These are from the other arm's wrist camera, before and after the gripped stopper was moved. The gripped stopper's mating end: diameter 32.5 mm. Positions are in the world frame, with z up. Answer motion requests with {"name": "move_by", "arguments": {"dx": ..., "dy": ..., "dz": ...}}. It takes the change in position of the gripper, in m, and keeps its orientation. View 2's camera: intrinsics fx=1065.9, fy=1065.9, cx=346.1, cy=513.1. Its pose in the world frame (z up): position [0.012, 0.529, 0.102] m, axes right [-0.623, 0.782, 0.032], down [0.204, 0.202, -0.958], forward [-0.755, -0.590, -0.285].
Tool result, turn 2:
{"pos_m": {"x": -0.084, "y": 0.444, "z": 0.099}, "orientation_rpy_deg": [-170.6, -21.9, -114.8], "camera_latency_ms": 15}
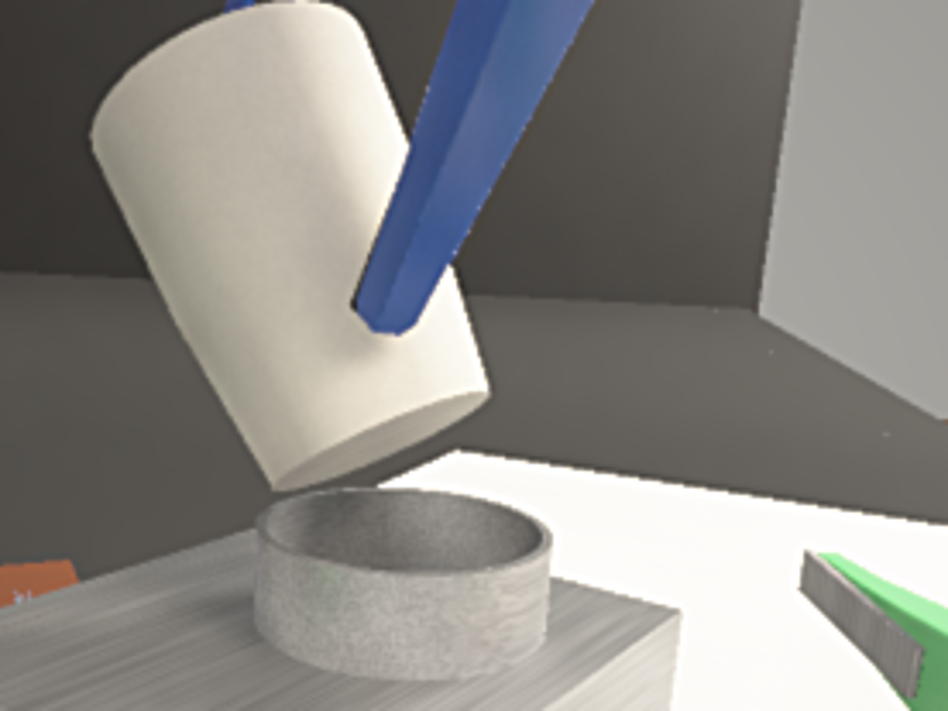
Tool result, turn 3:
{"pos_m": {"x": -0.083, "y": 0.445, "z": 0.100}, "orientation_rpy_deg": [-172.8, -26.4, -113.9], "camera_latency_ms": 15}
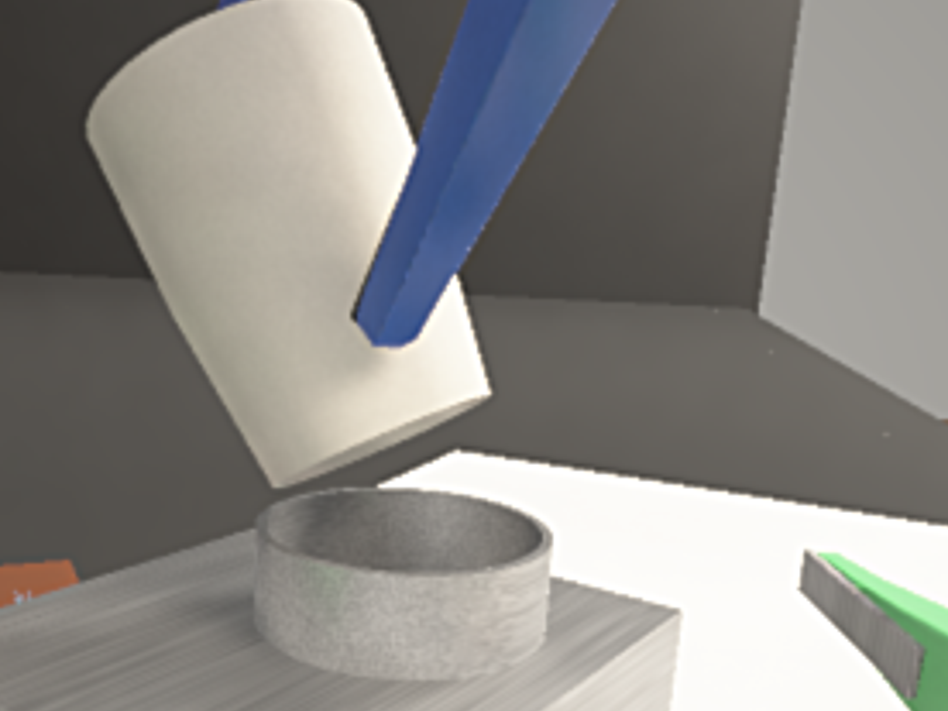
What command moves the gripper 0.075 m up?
{"name": "move_by", "arguments": {"dx": 0.000, "dy": 0.000, "dz": 0.075}}
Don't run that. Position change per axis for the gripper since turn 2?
{"x": 0.001, "y": 0.001, "z": 0.001}
